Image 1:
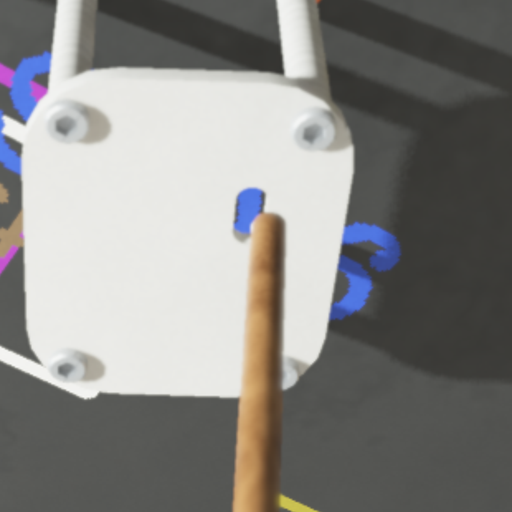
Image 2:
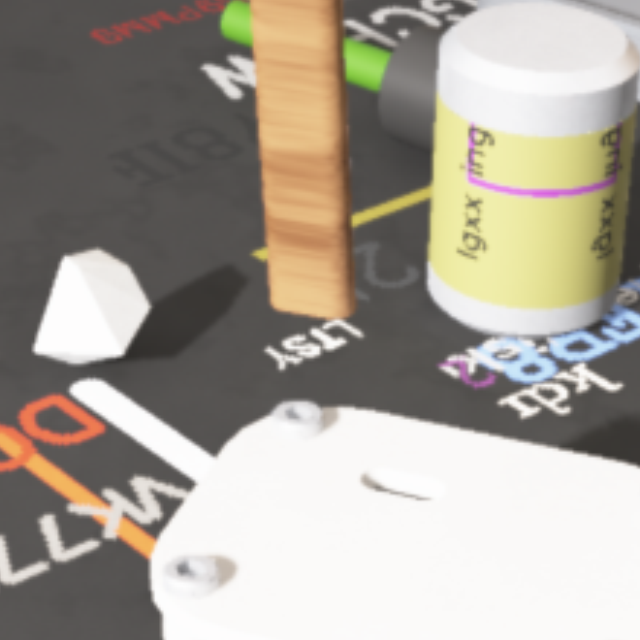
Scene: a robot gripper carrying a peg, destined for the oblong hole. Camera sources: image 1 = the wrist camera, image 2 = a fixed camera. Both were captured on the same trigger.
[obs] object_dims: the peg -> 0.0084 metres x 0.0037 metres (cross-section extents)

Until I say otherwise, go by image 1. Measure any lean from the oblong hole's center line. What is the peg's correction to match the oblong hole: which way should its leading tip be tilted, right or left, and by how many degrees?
Left, 4 degrees
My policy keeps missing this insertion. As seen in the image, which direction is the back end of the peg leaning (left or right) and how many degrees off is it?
Left, 4 degrees
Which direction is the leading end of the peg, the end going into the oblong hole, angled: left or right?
right
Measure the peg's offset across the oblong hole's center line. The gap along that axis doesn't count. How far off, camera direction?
10 mm too close to the camera.
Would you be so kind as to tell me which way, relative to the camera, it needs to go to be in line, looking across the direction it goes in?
Away from the camera
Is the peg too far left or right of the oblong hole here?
right
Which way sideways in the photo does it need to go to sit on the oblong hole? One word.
left
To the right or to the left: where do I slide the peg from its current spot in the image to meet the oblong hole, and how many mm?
To the left, 2 mm
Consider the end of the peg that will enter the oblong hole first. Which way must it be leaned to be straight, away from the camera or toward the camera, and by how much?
Toward the camera, 3°
